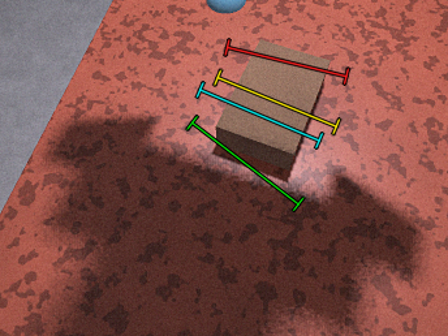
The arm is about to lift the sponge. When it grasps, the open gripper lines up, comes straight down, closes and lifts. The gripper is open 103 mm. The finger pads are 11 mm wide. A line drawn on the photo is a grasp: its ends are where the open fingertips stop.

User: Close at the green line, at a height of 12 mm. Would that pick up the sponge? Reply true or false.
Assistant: false
